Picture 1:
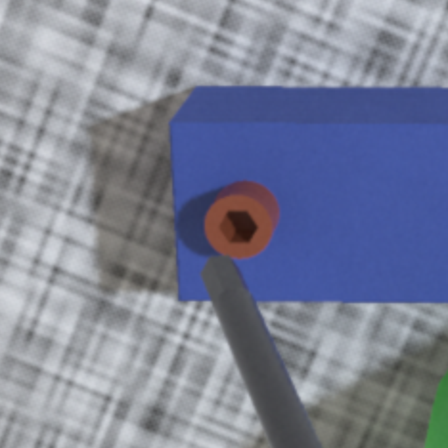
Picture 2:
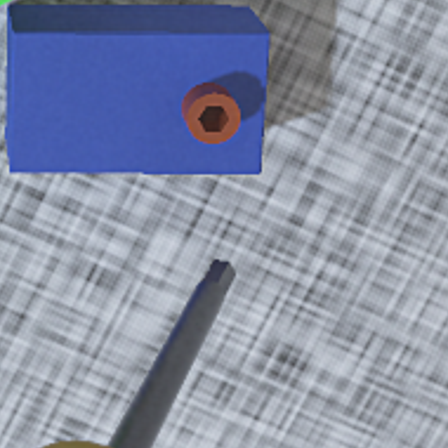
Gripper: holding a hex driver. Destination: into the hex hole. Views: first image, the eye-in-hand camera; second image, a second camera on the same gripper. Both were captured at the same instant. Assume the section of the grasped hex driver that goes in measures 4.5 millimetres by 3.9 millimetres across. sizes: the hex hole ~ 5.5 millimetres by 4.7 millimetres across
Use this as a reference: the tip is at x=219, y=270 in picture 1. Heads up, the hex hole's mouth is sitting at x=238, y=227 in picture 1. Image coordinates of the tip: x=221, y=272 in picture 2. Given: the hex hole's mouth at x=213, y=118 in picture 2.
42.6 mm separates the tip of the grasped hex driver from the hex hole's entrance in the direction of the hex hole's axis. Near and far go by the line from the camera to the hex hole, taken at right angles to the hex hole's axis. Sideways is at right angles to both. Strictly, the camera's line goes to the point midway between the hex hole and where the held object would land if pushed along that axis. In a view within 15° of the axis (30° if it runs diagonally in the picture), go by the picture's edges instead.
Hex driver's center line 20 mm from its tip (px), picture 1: x=251, y=344
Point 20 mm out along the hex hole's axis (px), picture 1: x=210, y=279
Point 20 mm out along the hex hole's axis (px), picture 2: x=235, y=158
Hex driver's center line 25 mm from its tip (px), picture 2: x=189, y=333
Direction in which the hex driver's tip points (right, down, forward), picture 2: [0.37, -0.19, 0.91]
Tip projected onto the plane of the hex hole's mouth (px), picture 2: x=177, y=171
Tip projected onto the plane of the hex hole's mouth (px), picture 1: x=277, y=159
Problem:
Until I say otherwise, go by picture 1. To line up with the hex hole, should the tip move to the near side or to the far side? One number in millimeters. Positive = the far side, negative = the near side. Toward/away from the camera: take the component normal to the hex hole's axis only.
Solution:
11
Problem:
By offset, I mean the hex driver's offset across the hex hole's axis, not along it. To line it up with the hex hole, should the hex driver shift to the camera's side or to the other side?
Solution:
the other side
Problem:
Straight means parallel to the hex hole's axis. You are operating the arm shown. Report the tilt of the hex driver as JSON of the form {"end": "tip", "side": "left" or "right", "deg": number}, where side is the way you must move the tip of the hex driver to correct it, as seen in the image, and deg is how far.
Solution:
{"end": "tip", "side": "right", "deg": 19}
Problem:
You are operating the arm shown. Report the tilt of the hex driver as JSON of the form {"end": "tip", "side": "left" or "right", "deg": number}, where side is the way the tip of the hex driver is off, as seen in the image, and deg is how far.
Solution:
{"end": "tip", "side": "left", "deg": 19}
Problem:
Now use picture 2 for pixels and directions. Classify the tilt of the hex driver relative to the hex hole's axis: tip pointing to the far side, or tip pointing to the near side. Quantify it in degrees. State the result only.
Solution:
Far side, 13 degrees
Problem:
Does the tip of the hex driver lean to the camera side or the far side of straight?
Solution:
It leans to the far side, by 13°.
